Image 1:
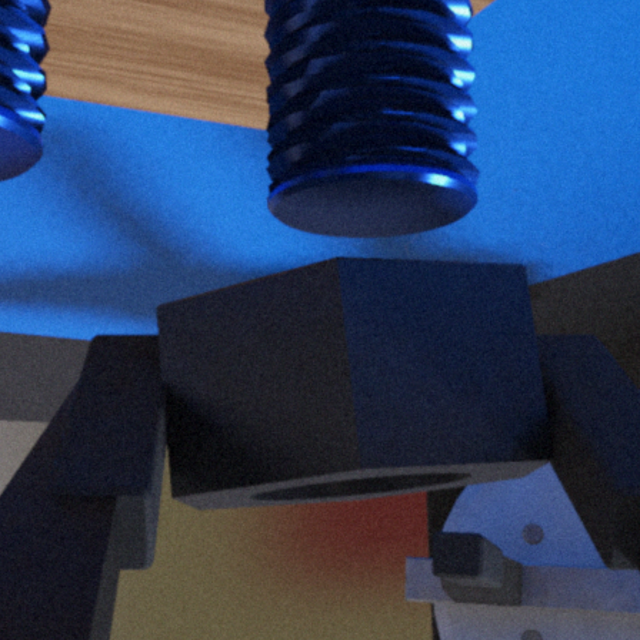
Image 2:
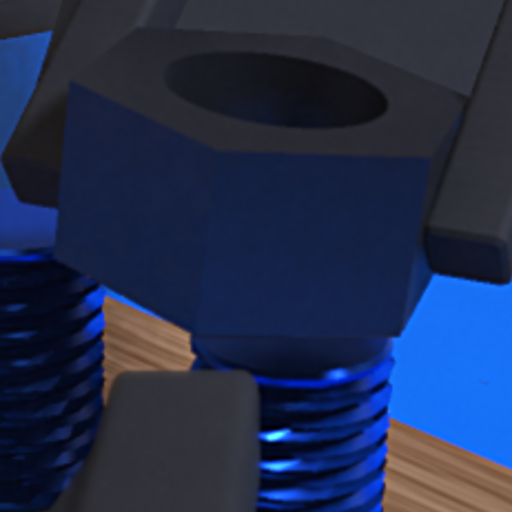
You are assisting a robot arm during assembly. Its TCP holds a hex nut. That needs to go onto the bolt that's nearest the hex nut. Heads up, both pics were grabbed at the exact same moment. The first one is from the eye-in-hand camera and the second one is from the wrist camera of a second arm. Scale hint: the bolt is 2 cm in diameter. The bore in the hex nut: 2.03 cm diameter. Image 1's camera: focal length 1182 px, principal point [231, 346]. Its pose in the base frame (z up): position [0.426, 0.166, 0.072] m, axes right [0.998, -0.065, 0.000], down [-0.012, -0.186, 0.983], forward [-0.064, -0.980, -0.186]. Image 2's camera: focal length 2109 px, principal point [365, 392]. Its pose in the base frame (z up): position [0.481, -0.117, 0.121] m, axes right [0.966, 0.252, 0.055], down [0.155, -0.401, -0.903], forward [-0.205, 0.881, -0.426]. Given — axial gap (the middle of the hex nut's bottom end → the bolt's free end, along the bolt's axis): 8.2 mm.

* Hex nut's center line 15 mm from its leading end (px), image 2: [273, 109]
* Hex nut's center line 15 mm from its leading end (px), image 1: [357, 465]
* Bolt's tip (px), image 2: [293, 333]
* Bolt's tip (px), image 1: [372, 210]
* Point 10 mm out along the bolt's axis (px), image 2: [297, 235]

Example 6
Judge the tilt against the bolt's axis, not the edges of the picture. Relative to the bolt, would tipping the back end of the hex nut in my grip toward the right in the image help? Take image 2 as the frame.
No

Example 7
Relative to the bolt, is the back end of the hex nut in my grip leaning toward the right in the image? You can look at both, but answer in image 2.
Yes
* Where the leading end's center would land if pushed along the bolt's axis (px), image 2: [249, 344]
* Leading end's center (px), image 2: [252, 263]

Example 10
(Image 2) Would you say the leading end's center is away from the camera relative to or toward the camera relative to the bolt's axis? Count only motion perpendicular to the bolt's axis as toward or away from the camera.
Toward

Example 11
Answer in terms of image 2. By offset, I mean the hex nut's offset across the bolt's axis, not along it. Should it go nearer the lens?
No
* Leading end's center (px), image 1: [339, 307]

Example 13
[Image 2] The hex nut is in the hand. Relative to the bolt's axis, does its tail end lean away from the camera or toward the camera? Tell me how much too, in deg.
Toward, 1°
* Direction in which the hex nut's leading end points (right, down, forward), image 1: [-0.09, -0.98, 0.20]
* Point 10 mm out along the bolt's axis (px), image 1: [374, 316]
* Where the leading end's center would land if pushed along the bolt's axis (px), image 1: [337, 223]
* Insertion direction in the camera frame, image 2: [-0.05, 0.90, 0.43]

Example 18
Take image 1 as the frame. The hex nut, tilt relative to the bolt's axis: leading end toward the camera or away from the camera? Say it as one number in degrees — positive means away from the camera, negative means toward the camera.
0
